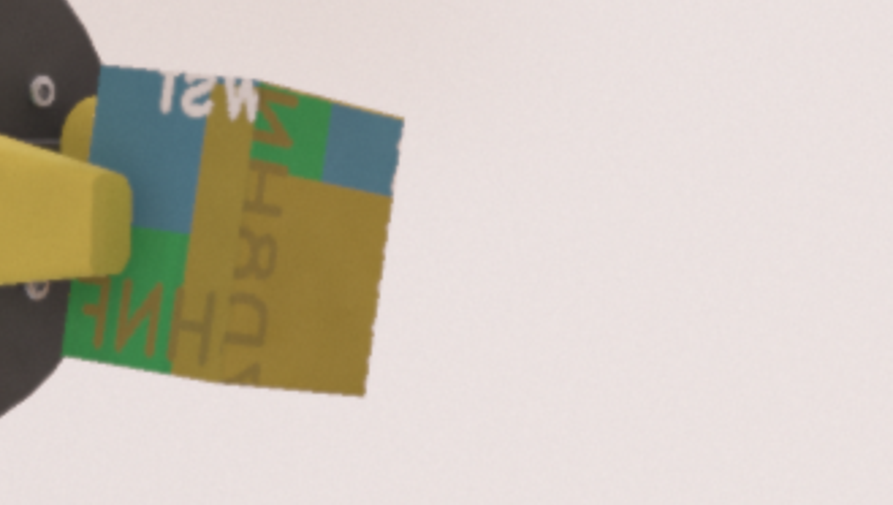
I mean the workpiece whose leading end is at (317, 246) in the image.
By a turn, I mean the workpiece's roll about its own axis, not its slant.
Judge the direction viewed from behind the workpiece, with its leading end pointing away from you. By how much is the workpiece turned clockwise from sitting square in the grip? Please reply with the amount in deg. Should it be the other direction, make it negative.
-8

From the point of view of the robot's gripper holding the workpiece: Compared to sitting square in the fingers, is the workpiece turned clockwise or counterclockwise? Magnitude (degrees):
Counterclockwise, 8°

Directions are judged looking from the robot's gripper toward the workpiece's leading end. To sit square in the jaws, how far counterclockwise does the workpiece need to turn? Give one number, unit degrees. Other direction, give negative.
-8

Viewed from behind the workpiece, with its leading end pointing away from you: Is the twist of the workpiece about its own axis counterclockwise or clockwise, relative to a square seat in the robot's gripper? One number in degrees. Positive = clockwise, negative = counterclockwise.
-8
